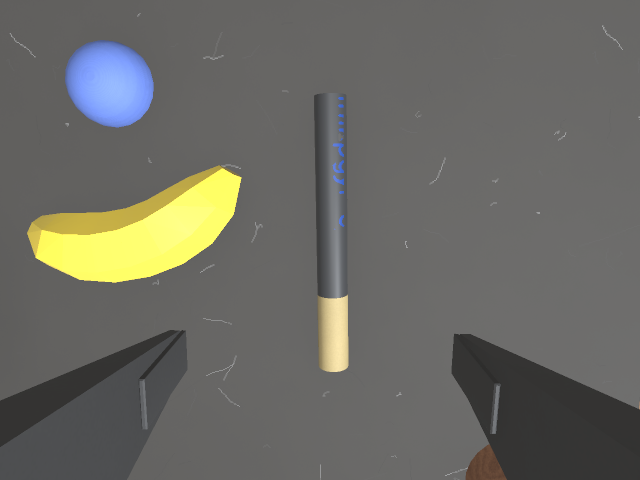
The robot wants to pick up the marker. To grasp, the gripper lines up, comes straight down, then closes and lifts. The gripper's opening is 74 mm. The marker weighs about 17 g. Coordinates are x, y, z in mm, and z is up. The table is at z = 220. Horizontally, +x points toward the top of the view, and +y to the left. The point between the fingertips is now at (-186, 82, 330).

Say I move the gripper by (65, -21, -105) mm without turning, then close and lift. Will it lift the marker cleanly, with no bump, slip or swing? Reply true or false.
true
